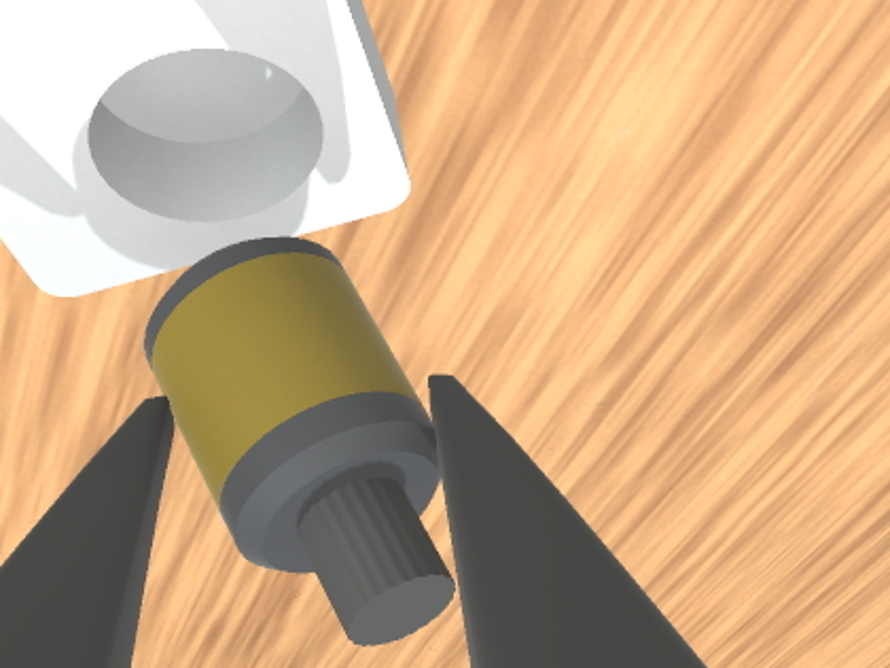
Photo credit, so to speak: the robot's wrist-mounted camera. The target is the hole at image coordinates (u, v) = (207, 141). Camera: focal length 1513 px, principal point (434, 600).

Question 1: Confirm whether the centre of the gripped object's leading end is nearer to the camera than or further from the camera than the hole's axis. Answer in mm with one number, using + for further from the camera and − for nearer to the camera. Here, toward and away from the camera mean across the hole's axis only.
12

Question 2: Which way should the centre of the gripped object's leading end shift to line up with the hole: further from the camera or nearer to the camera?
nearer

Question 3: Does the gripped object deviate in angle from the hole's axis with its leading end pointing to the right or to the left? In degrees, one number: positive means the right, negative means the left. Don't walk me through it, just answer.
-17

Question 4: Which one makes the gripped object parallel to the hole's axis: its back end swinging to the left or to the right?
left

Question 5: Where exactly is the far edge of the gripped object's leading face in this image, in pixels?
(246, 360)

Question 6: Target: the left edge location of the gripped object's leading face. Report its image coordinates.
(156, 333)

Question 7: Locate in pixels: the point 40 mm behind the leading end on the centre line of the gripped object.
(397, 602)

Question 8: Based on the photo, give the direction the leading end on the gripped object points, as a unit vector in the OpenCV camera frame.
[-0.43, -0.80, 0.42]

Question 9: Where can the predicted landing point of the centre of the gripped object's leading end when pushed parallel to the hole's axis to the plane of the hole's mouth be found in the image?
(230, 218)
